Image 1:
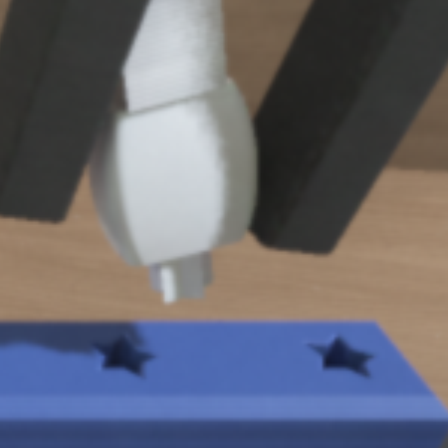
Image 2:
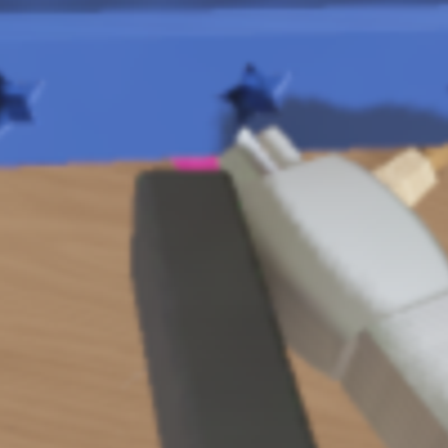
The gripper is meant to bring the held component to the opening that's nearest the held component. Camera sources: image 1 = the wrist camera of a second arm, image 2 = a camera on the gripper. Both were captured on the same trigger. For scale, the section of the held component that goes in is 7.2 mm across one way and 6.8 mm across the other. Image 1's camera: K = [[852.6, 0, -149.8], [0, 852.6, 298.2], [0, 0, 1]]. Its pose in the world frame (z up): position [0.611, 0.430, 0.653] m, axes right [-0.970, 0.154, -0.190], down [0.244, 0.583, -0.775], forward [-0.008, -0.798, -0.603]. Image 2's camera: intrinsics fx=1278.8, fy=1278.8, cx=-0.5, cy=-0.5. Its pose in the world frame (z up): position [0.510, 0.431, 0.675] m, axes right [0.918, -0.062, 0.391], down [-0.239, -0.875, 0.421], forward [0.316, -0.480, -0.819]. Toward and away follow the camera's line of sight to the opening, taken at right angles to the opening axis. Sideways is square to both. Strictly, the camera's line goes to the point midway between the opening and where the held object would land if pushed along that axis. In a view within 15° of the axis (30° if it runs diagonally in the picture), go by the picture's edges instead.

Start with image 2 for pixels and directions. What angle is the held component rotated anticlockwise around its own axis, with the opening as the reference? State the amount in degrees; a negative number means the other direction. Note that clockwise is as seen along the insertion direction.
4.4

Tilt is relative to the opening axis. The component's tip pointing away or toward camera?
toward

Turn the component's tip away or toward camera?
away

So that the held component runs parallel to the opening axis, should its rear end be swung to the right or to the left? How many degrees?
4.3 deg left

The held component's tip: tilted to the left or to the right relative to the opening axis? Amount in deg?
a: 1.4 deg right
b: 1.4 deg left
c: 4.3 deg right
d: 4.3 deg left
d

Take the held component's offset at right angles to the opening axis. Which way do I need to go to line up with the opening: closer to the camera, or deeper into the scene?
Deeper into the scene.

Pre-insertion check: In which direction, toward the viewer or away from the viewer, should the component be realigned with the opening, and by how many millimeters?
Away from the viewer, 3 mm

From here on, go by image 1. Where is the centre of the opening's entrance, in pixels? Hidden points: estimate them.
(123,354)

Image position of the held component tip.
(182,290)

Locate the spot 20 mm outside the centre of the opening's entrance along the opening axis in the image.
(156,220)

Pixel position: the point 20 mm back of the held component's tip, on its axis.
(166,131)

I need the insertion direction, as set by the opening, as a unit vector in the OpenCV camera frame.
[0.00, 0.81, 0.59]

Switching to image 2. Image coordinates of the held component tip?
(245,149)

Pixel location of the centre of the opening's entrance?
(254,96)

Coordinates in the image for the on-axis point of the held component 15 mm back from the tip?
(333,258)

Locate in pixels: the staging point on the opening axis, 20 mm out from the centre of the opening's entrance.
(333,205)

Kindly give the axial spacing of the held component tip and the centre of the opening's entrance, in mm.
10

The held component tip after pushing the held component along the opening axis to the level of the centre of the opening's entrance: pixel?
(210,96)

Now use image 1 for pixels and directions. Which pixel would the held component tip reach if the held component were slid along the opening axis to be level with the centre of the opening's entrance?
(164,355)
